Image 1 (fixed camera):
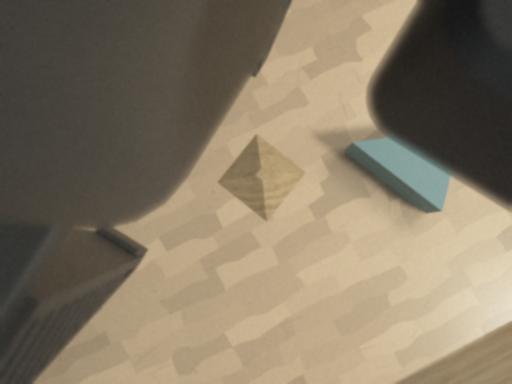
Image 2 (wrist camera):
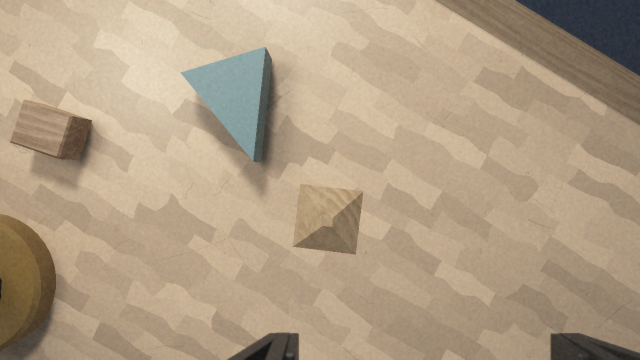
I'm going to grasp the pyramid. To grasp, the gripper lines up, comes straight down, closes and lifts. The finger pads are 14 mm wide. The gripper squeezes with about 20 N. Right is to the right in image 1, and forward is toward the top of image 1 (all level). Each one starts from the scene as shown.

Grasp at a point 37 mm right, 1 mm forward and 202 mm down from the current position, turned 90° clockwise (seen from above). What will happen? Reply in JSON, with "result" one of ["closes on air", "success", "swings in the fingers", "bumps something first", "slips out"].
{"result": "bumps something first"}

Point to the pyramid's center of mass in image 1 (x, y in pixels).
(261, 176)

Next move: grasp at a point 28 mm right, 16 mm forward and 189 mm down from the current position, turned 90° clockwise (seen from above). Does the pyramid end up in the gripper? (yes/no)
no
